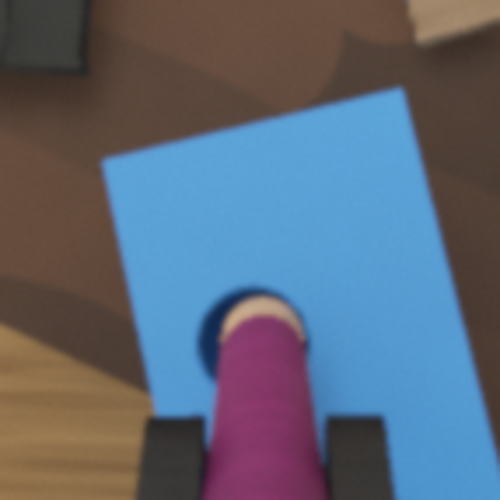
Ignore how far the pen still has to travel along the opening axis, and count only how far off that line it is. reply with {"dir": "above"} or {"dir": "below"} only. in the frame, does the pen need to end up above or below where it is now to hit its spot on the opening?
{"dir": "below"}
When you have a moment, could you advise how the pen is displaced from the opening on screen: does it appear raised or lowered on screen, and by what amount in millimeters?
Raised, 1.1 mm
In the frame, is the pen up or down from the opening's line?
It's up from the line in the frame.
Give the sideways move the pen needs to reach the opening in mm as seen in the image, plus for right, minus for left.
-1.3 mm
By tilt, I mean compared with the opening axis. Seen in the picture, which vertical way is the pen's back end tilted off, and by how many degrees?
Down, 11°
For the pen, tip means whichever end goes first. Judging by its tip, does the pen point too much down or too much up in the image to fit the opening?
up
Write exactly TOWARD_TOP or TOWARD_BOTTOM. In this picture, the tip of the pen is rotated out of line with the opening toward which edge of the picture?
TOWARD_TOP
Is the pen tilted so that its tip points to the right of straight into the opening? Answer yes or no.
no
